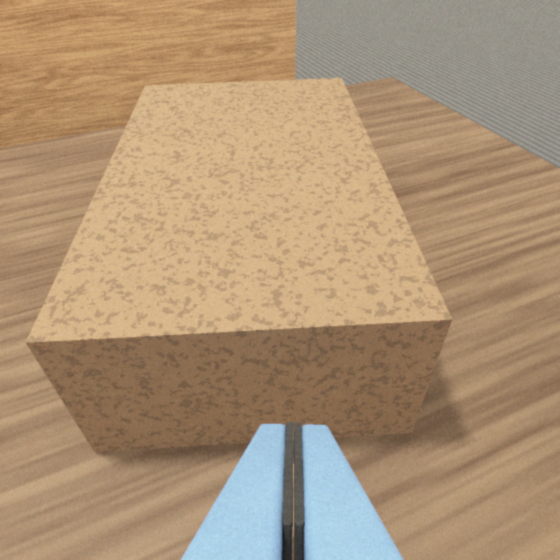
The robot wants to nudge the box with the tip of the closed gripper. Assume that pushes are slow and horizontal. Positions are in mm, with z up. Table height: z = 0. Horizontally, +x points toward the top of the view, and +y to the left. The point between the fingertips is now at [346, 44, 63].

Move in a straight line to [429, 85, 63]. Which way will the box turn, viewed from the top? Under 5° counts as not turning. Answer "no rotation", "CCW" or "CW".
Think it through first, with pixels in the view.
The push goes from [293, 436] to [186, 241].
In the view, it goes mostly up.
The center of mass is at [248, 219]. Projected to the push's height, it's at [244, 170].
The push's line passes left of the center of mass.
Pushing up, left of the center of mass, turns it clockwise.
Answer: CW

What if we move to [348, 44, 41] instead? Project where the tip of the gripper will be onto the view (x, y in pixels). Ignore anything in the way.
[293, 469]

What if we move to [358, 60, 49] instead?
[238, 424]

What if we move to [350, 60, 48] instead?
[237, 450]
